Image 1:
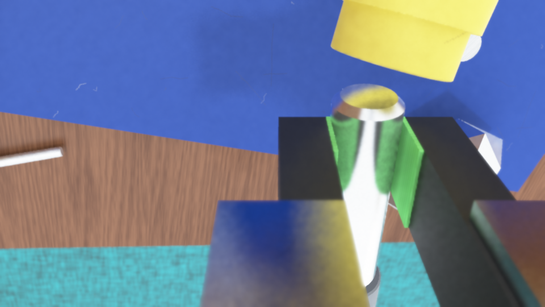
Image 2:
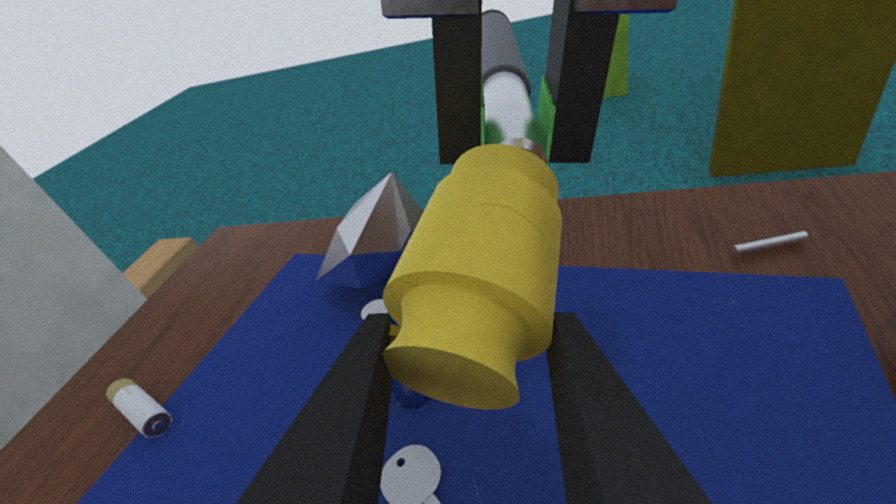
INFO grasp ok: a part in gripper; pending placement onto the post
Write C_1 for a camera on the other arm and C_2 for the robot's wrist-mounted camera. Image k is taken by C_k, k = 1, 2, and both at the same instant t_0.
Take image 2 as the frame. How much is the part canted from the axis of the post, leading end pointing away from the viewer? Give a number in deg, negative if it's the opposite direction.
-11

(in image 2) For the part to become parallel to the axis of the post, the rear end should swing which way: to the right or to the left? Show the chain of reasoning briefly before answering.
Leading end at [503, 187]
50 mm back along its center line: [456, 352]
If it were straight, that would be at [520, 325]
The difference has a component of 72.1 px to the left
At about 5.02 px/mm, that's 72.1 / 5.02 = 14.4 mm
Its rear end leans asin(14.4 / 50) = 17° that way, so its leading end points to the right
Answer: Right

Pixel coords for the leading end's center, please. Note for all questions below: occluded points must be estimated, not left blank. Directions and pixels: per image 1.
[390, 63]

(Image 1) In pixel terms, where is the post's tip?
[368, 95]

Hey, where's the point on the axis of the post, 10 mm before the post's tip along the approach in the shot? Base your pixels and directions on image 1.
[373, 57]

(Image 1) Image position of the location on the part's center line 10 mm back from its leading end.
[404, 21]

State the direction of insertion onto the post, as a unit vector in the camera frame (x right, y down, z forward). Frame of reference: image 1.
[0.00, 0.84, 0.55]

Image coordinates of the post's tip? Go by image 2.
[516, 170]

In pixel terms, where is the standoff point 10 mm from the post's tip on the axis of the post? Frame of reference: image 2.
[519, 188]

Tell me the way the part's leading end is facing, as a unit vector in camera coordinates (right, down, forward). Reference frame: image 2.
[0.26, -0.78, 0.56]

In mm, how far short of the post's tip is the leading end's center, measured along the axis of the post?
8.5 mm

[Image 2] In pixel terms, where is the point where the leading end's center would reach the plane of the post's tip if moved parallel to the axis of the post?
[501, 172]

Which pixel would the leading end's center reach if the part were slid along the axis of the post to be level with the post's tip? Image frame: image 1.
[385, 95]
